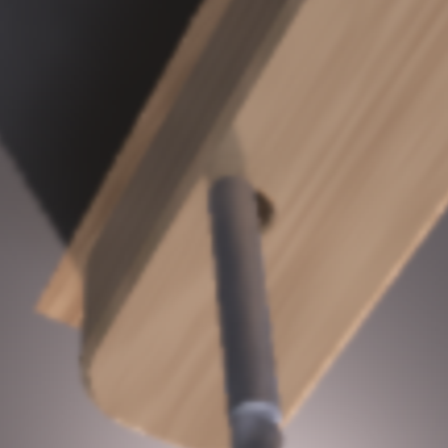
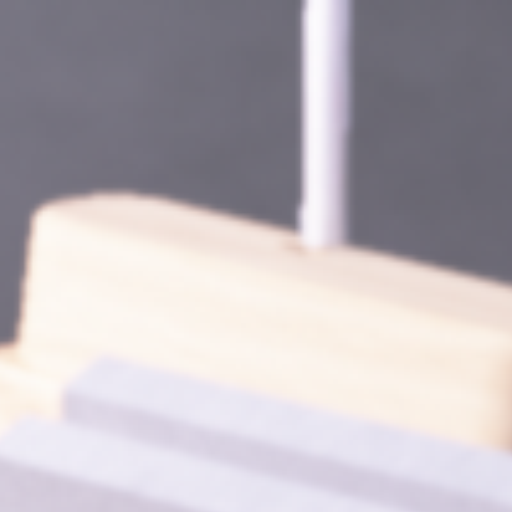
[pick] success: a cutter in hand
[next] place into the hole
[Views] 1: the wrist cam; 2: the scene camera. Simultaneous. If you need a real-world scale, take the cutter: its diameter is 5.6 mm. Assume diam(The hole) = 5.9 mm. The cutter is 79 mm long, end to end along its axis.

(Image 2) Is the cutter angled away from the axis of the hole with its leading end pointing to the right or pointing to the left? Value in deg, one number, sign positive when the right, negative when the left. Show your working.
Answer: Leading end at (325, 245)
30 mm back along its center line: (328, 29)
If it were straight, that would be at (359, 30)
The difference has a component of 30.5 px to the left
At about 7.15 px/mm, that's 30.5 / 7.15 = 4.3 mm
Its rear end leans asin(4.3 / 30) = 8° that way, so its leading end points to the right
Final answer: 8
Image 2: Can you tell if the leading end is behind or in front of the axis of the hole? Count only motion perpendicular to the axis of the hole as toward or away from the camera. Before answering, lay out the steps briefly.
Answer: Image 2: leading end at (325, 245), hole at (301, 248)
Image 1: leading end at (230, 191), hole at (248, 213)
Let g be the gap along the axis, d the offset away from image 2's camera, and s the offset to the right in image 2
s ≈ 3.2 mm
In image 2 it looks 0.8 mm out along the axis: 0.98 g + 0.19 d = 0.8
In image 1 it looks -1.9 mm across the axis (right is positive): -1.0 d + 0.06 s = -1.9
Solving: g = 0.4 mm, d = 2.1 mm
Final answer: Behind
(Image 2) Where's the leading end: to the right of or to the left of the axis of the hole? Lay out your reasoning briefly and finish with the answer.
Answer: Leading end at (325, 245), hole at (301, 248)
Gap along the axis ≈ 0.4 mm
Pushed straight in, it lands at (324, 248)
Its miss has a component of 22.4 px to the right
Scale that way ≈ 6.97 px/mm
Offset = 22.4 / 6.97 = 3.2 mm
Final answer: Right
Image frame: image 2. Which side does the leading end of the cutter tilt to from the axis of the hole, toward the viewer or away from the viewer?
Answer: Away
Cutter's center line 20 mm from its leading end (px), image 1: (243, 315)
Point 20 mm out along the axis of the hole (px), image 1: (255, 316)
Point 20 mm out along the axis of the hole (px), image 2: (324, 105)
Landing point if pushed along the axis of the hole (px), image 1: (230, 189)
